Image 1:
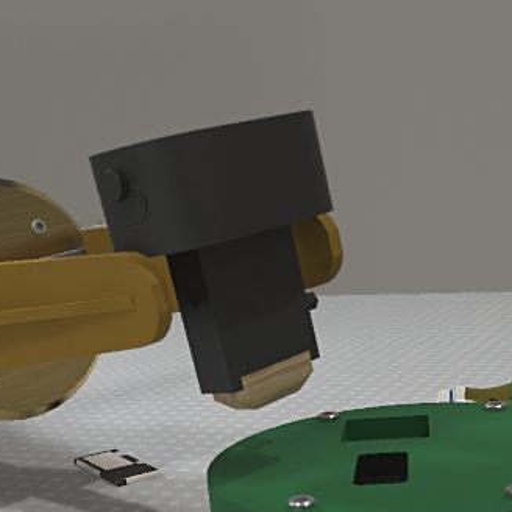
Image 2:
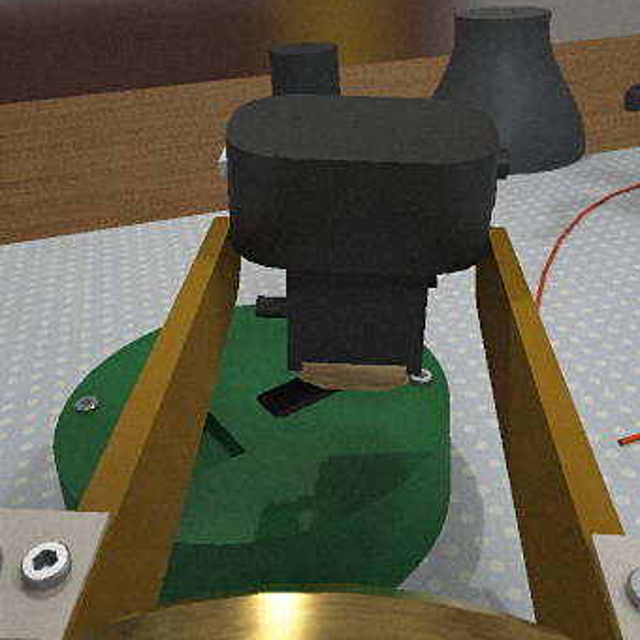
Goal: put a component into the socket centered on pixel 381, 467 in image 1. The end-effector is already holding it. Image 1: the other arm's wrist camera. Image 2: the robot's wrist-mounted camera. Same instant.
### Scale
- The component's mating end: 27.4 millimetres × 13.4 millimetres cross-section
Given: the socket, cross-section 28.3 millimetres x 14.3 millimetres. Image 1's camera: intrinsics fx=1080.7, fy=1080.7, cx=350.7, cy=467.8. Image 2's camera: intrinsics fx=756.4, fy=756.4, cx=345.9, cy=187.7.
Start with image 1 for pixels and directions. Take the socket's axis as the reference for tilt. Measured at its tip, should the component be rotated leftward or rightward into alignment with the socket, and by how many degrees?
Leftward, 8°
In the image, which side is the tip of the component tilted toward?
Right
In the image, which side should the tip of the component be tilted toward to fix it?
Left
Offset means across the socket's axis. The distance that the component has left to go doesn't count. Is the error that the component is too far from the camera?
Yes
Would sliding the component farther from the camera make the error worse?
Yes
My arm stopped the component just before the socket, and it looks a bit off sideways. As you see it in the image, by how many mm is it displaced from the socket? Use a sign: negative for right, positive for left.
+28.7 mm
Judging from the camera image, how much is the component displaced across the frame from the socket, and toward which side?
28.7 mm toward the left
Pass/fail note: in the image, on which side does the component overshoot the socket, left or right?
Left
